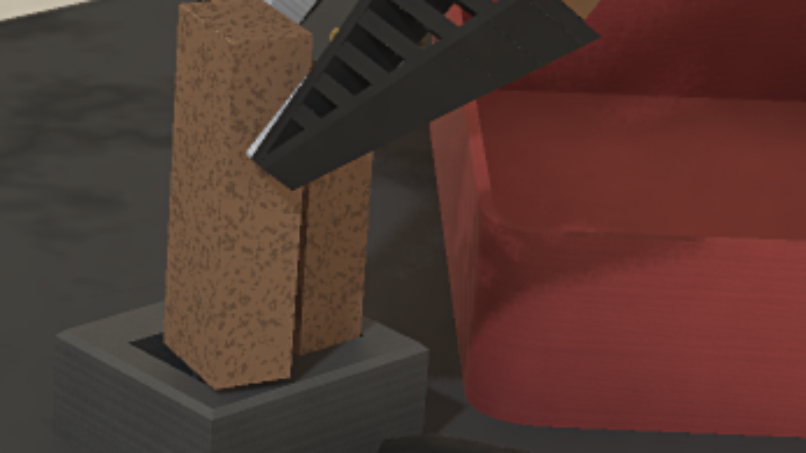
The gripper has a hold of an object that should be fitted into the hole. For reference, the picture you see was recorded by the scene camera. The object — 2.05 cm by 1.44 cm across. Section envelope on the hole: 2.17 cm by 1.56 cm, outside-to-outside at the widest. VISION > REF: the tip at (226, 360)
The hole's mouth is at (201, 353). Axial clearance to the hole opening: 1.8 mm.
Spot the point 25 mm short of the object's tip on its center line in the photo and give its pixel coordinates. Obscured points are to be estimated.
(233, 226)
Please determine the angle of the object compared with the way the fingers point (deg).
39
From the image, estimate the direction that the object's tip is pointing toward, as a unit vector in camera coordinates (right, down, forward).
[-0.03, 0.89, 0.45]
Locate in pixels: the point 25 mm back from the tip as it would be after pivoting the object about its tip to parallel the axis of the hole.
(232, 225)
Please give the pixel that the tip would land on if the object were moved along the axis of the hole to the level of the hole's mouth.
(225, 370)
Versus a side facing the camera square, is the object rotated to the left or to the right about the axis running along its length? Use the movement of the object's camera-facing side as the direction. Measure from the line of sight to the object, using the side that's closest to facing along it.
Right
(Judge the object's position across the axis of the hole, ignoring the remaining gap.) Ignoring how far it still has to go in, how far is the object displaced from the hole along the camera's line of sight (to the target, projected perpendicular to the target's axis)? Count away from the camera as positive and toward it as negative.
-6.7 mm
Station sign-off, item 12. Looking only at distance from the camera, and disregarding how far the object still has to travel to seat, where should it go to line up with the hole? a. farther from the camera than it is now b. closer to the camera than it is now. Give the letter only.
a
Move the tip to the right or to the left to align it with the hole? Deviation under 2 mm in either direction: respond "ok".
Left
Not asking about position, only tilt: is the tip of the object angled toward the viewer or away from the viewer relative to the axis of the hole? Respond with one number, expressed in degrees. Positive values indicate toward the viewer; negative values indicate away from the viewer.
-1
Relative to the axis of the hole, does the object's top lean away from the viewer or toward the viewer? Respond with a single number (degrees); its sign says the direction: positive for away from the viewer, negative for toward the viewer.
-1
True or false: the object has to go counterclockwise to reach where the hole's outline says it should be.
True.
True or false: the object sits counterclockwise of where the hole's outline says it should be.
False.
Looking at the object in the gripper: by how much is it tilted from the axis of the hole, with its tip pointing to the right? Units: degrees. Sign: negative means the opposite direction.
0
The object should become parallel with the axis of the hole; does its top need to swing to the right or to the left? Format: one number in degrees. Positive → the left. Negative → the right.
0
